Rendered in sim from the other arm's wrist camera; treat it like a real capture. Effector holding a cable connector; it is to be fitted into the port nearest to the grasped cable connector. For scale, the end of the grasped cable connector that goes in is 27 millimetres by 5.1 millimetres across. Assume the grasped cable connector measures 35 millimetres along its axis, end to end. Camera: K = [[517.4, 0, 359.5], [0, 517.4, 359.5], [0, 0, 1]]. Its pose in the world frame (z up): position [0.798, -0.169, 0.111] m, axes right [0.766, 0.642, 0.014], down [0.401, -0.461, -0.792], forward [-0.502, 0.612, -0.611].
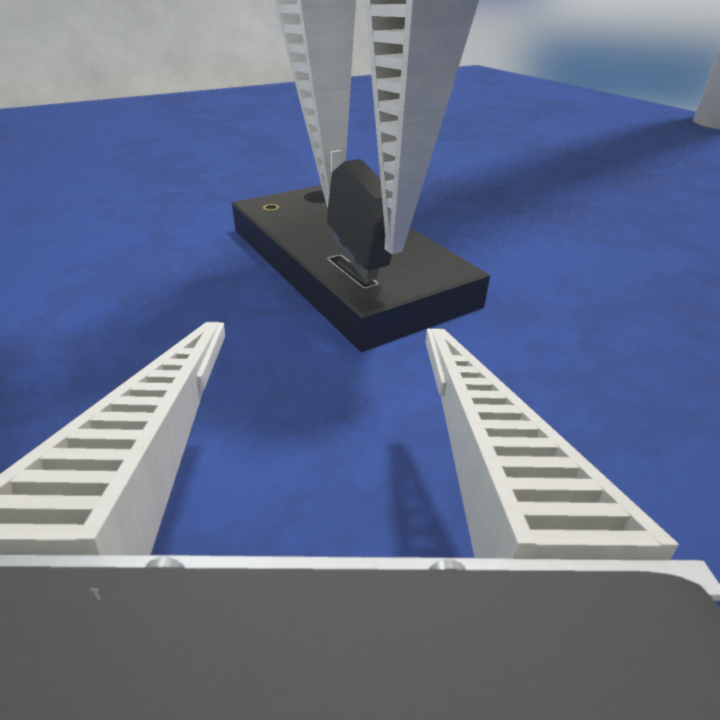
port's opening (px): [351, 270]
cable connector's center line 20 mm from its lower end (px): [361, 214]
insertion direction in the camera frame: [-0.01, 0.79, 0.61]
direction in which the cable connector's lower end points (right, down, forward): [-0.14, 0.64, 0.75]
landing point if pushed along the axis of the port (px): [354, 270]
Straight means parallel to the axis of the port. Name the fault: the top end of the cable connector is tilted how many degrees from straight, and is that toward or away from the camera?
12 degrees toward the camera
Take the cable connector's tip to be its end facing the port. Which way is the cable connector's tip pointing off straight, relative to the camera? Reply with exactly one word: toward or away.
away
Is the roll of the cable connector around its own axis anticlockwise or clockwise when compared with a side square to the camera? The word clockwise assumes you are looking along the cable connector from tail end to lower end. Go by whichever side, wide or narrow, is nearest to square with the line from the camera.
anticlockwise
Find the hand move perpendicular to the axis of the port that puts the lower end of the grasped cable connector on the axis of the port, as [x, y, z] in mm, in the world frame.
[-0.4, -1.0, 0.0]
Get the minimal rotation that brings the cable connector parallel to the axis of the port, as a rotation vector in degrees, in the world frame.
[-4, -13, 0]
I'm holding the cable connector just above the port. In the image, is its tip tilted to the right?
No
